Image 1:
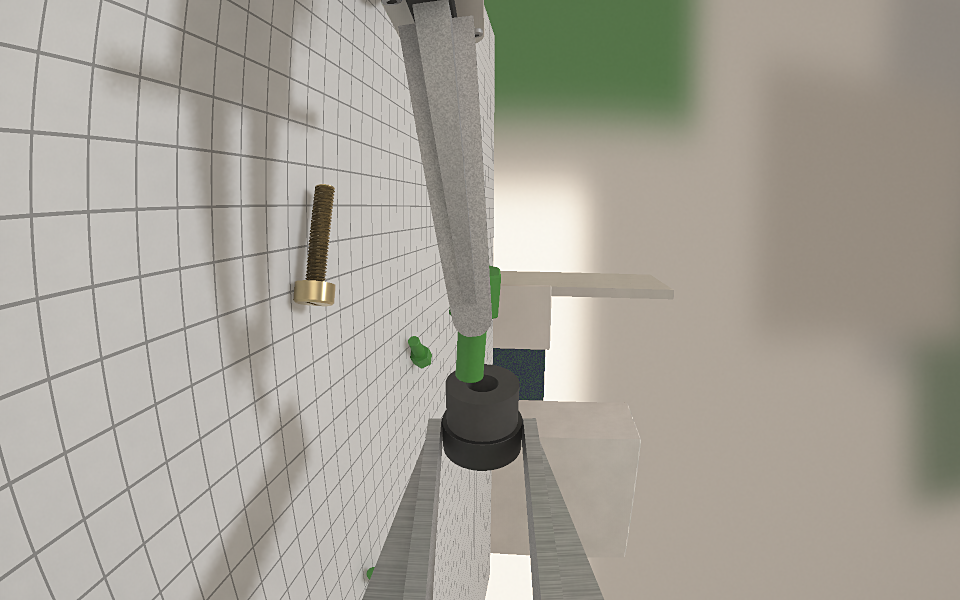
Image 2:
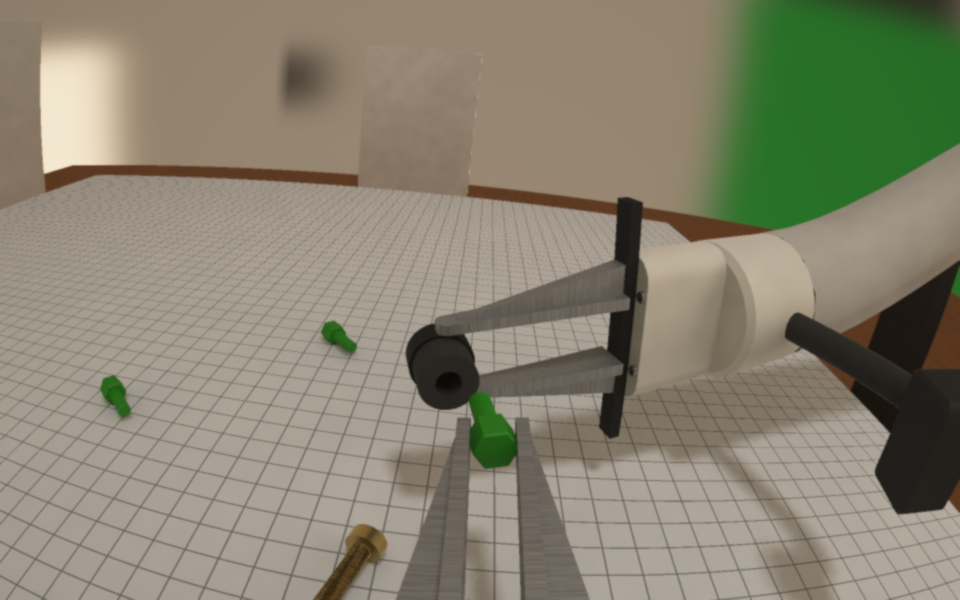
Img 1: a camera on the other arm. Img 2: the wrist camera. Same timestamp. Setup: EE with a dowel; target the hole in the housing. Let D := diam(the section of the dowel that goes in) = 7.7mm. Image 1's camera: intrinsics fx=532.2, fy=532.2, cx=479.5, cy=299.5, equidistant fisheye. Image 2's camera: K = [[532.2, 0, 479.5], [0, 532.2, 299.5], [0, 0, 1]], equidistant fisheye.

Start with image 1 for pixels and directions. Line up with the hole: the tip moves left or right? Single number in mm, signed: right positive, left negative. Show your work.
Tip at [469, 377], hole at [482, 383]
Gap along the axis ≈ 7.9 mm
Pushed straight in, it lands at [469, 400]
Its miss has a component of 12.9 px left
Scale that way ≈ 3.45 px/mm
Offset = 12.9 / 3.45 = 3.7 mm
=> 3.7

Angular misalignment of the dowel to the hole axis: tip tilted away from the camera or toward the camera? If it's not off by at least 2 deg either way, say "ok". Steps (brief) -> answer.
Tip at [469, 377]
10 mm back along its center line: [471, 344]
If it were straight, that would be at [468, 345]
The difference has a component of 1.2 px away from the camera
At about 1.82 px/mm, that's 1.2 / 1.82 = 0.7 mm
Its back end leans asin(0.7 / 10) = 4° that way, so its tip points toward the camera
=> Toward

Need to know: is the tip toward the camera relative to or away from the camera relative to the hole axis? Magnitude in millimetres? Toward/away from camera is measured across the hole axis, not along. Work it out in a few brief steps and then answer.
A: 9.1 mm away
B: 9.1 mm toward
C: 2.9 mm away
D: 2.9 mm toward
Image 1: tip at [469, 377], hole at [482, 383]
Image 2: tip at [479, 400], hole at [448, 383]
Let g be the gap along the axis, d the offset away from image 1's camera, and s the offset to the right in image 1
s ≈ -3.7 mm
In image 1 it looks 1.7 mm out along the axis: 0.84 g + 0.55 d + 0.01 s = 1.7
In image 2 it looks 8.0 mm across the axis (right is positive): -0.97 d + 0.23 s = 8.0
Solving: g = 8.0 mm, d = -9.1 mm
=> B
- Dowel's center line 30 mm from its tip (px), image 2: [496, 450]
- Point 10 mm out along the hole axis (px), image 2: [454, 399]
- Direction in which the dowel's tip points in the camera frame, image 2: [-0.16, -0.32, 0.93]
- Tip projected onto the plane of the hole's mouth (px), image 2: [474, 388]

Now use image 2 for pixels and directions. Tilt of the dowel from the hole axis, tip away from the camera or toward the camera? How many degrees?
Away, 5 deg

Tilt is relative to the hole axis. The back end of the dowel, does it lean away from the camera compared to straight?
No

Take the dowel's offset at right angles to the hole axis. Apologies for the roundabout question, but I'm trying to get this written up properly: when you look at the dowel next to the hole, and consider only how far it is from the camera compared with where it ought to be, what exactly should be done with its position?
Move it closer to the camera

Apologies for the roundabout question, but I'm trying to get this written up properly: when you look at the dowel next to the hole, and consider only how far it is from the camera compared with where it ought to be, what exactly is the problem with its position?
It's too far from the camera
